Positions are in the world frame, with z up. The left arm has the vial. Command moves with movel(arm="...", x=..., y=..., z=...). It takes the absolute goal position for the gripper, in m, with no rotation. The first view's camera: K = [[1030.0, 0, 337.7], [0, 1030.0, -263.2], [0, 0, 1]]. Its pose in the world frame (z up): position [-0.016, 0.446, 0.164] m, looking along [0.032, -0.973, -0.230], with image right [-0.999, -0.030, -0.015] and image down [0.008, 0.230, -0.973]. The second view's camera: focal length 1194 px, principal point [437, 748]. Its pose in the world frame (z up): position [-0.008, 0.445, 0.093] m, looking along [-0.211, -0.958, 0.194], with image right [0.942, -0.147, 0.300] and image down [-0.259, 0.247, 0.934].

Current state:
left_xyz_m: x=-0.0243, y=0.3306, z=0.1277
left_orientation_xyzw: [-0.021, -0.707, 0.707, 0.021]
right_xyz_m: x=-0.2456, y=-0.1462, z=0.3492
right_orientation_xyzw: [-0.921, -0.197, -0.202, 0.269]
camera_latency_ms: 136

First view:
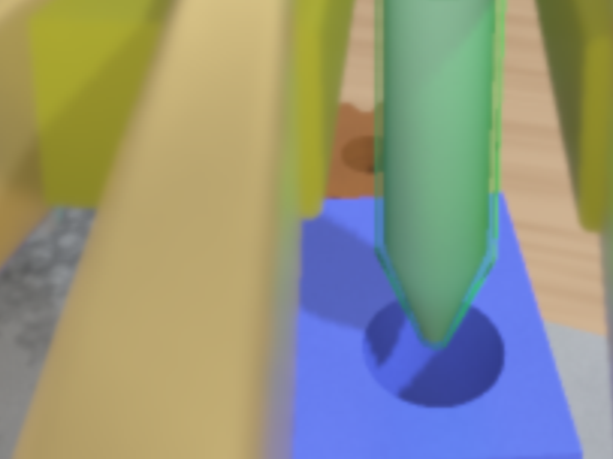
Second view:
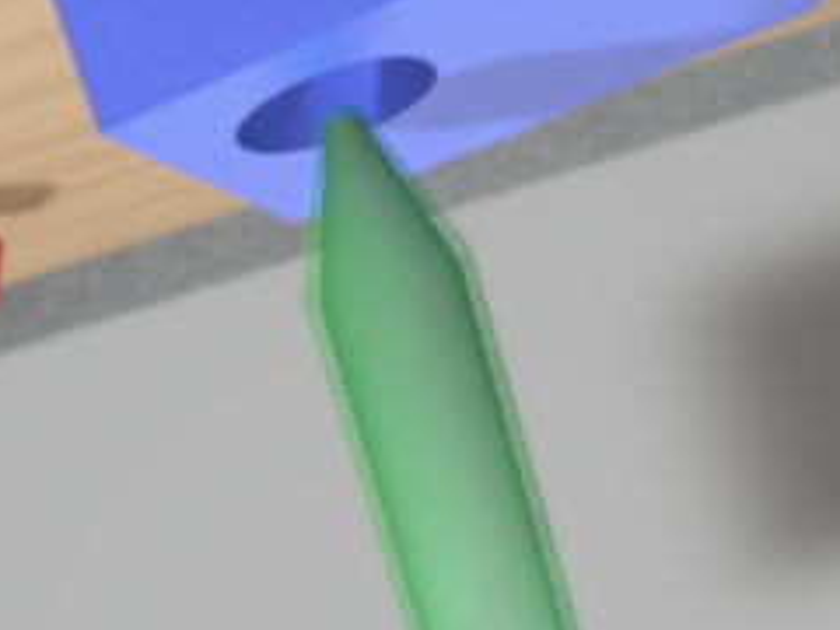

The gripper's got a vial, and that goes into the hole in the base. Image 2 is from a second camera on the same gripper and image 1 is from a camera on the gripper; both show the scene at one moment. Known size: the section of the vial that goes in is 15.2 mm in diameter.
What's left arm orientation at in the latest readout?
[-0.021, -0.707, 0.707, 0.021]

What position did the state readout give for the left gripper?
x=-0.0243, y=0.3306, z=0.1277

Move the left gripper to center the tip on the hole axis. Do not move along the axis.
movel(arm="left", x=-0.0242, y=0.3319, z=0.1277)
